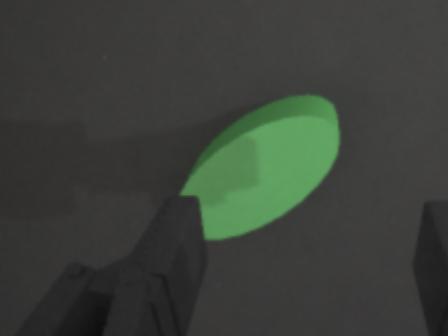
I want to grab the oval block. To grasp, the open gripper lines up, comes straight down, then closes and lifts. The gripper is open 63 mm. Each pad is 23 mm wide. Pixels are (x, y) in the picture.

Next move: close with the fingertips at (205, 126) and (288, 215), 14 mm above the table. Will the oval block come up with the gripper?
Yes.
